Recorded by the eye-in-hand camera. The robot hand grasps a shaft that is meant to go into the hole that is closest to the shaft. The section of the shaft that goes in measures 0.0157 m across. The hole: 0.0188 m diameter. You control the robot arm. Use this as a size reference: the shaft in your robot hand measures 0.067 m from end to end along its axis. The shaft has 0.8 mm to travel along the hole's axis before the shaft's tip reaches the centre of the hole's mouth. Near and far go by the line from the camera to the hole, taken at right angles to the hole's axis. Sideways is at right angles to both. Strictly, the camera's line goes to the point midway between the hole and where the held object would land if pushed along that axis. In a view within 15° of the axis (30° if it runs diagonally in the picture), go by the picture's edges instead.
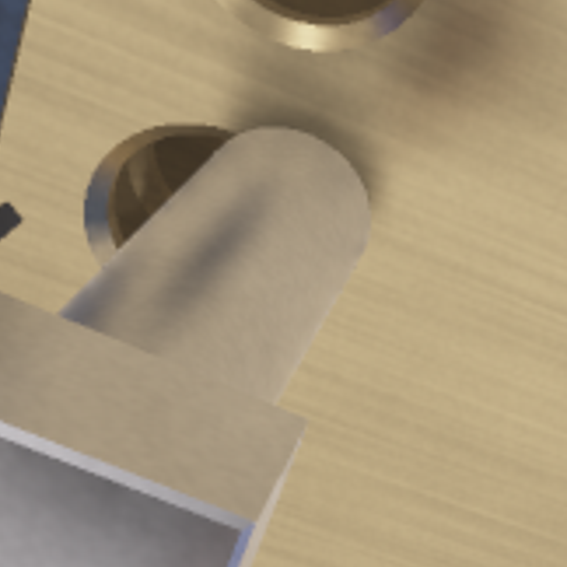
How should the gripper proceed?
Swing the shaft's rear end 6° right and 3° away from the camera, pivoting on its tip. Move the shaft 5.6 mm left and 7.3 mm away from the camera. Then slide it straight in.

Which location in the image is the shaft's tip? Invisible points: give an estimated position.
(290, 204)

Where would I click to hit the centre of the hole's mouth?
(205, 235)

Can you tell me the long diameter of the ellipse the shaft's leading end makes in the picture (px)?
132 px

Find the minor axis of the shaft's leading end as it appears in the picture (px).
113 px

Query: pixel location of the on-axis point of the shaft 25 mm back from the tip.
(212, 307)

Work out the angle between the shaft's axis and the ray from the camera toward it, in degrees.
24°

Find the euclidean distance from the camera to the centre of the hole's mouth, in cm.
15.1 cm

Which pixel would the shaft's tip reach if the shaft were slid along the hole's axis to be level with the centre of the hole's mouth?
(292, 200)
